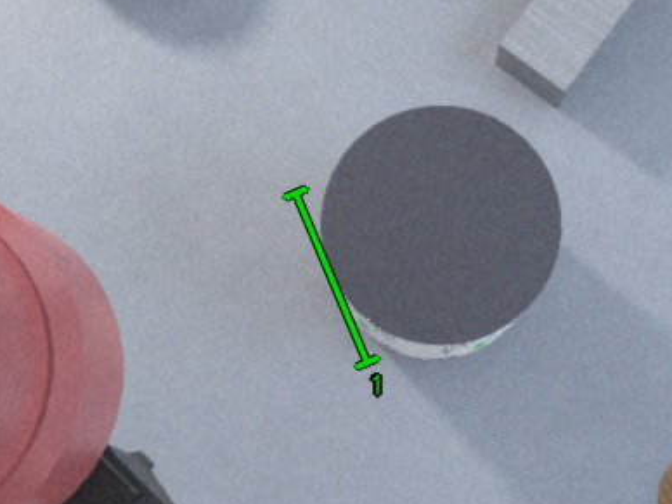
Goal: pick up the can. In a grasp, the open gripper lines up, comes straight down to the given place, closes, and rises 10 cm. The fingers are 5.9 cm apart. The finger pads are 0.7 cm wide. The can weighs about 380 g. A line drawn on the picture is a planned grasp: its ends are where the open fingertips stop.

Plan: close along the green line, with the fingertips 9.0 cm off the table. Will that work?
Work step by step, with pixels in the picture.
Open fingertips: (295, 193) and (367, 362)
Way in: clear.
The fingers overlap it by 2.0 cm from their tips.
They meet a corner or a slope.
That's too steep for friction to hold.
Answer: No
